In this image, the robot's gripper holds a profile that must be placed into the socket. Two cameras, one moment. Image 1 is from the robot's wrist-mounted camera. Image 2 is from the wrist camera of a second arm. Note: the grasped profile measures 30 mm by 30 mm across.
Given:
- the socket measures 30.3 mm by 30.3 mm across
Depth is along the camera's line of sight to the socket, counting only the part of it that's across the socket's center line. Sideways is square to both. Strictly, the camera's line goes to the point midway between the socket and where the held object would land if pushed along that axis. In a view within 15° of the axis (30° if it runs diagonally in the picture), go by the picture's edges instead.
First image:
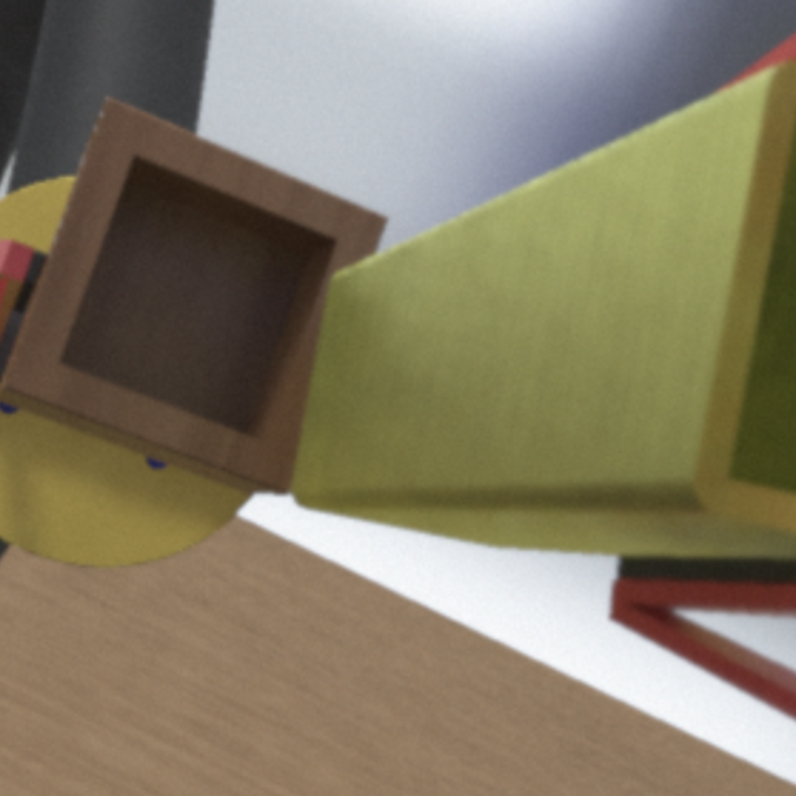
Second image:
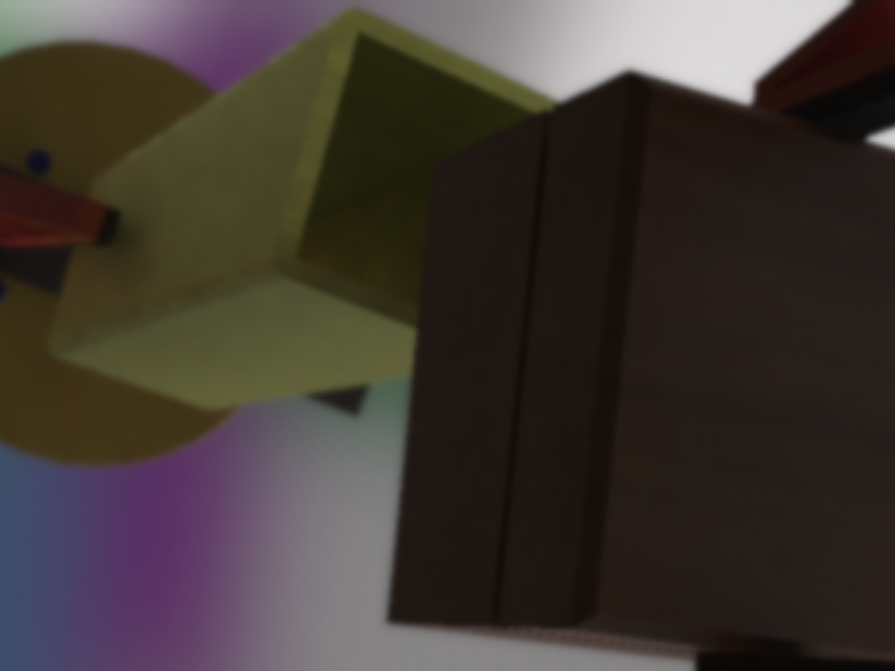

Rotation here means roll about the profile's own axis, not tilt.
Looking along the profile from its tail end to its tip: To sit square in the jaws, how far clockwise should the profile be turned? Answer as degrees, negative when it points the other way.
-3
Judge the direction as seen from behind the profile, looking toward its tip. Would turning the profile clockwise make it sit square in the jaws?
no
